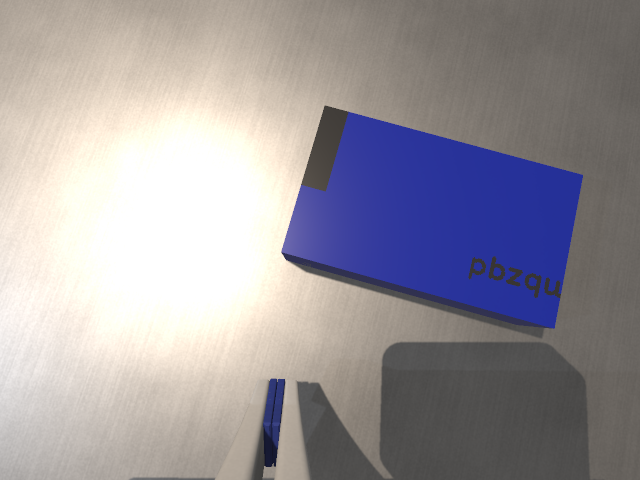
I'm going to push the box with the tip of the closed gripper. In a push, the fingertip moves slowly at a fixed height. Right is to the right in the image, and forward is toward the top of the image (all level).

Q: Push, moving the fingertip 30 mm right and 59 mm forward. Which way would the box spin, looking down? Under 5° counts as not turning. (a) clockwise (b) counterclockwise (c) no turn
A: a

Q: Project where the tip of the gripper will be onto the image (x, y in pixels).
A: (378, 199)

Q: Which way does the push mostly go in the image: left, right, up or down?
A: up

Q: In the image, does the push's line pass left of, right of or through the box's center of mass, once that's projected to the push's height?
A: Left of it

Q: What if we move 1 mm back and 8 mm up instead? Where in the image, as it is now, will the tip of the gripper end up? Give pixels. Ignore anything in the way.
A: (275, 408)

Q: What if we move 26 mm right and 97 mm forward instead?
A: (362, 86)

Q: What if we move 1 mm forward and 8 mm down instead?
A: (280, 389)
